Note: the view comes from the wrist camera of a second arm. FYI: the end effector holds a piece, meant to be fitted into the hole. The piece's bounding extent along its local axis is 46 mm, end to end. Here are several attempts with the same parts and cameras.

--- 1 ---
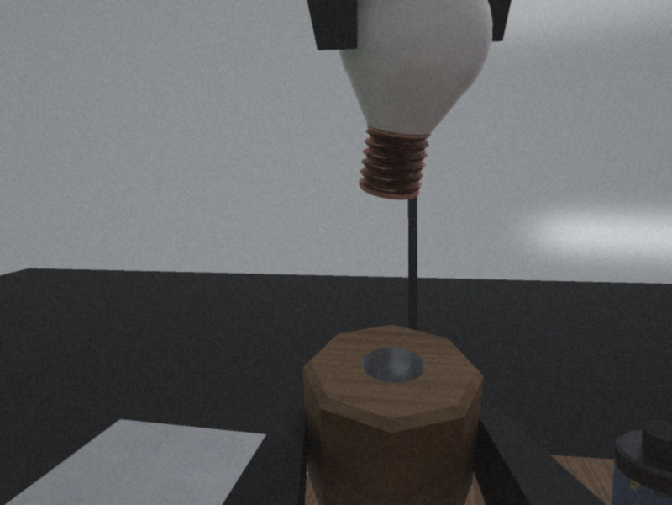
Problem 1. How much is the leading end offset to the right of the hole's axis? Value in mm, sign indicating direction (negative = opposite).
-2
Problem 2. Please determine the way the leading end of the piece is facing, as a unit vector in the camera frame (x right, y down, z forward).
[-0.11, 0.90, 0.41]

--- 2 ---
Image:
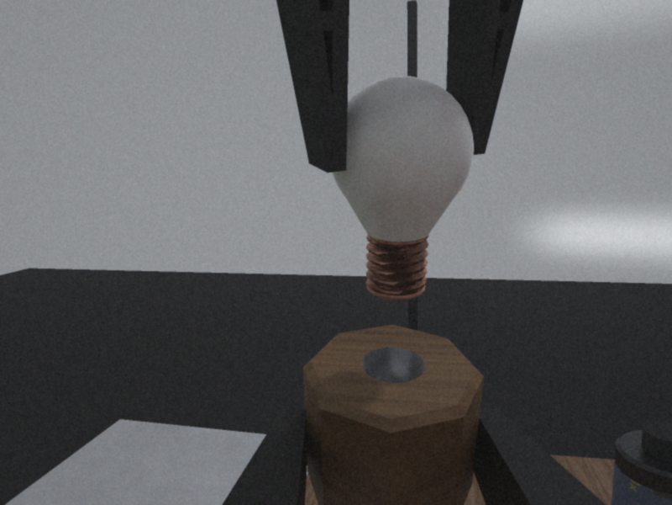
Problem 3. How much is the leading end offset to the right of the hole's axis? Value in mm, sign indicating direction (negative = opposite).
0
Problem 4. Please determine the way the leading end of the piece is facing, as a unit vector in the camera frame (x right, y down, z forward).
[0.02, 0.93, 0.37]

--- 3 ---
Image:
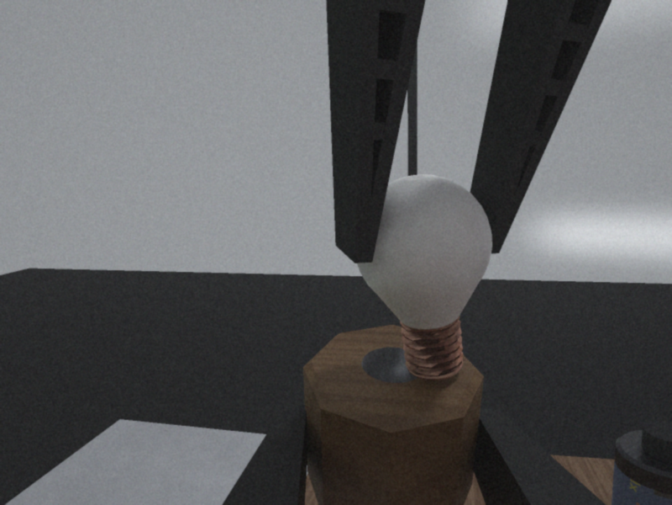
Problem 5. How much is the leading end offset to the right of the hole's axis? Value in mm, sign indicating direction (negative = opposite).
10
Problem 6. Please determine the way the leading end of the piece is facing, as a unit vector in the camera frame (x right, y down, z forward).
[0.16, 0.92, 0.35]

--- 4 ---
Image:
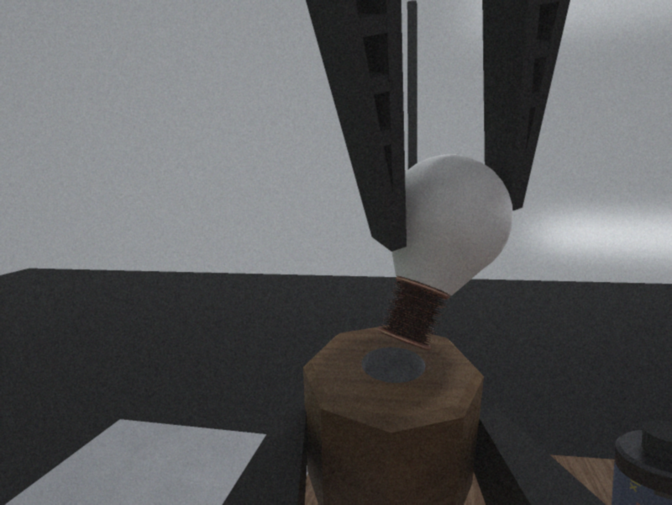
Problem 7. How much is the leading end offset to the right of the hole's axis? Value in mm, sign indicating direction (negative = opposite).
2
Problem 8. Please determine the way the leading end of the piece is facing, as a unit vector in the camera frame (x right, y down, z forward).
[-0.35, 0.94, -0.06]

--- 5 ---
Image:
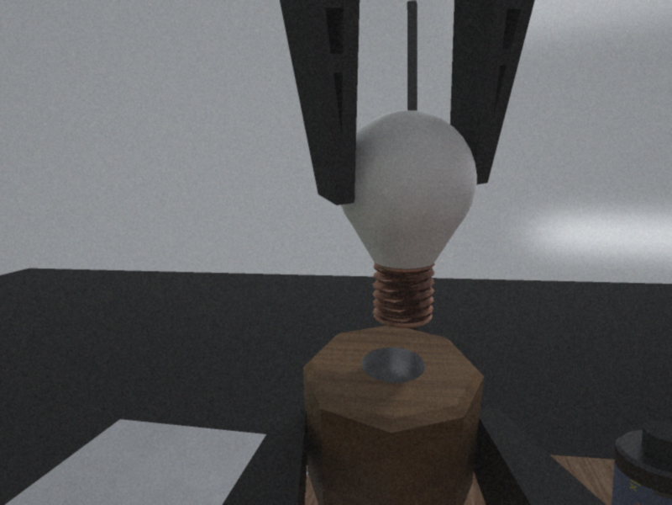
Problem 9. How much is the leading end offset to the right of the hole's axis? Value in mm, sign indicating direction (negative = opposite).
2
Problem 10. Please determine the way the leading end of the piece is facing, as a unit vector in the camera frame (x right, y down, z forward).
[0.02, 0.96, 0.28]

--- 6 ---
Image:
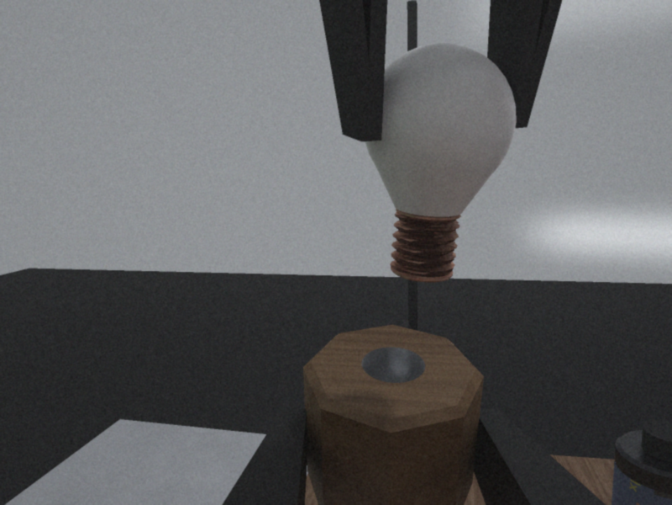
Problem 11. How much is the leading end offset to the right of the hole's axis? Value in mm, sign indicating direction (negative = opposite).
6
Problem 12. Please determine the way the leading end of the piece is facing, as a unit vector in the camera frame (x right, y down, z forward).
[-0.05, 0.96, 0.29]

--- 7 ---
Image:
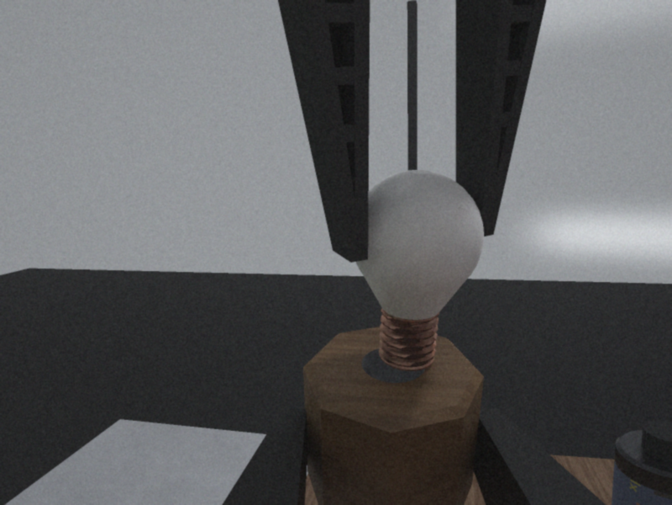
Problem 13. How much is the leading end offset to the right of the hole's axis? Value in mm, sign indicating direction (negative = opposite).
3
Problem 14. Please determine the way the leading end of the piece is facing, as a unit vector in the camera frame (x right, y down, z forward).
[-0.02, 0.94, 0.35]

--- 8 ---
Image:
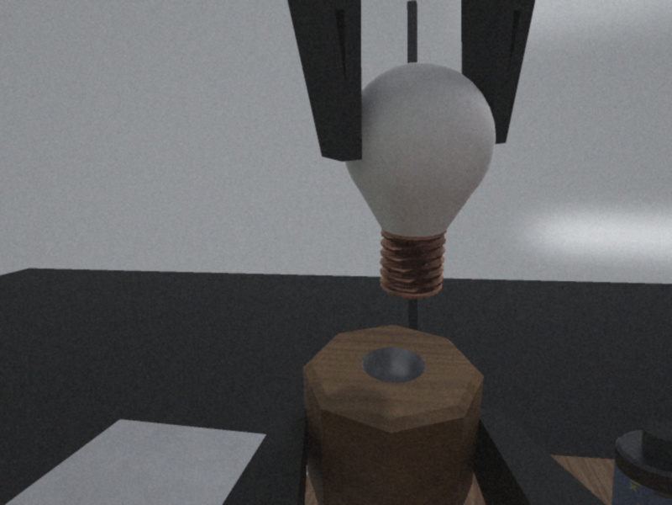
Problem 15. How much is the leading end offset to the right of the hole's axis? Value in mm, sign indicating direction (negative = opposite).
3
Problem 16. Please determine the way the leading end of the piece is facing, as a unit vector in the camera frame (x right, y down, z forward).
[0.02, 0.93, 0.37]
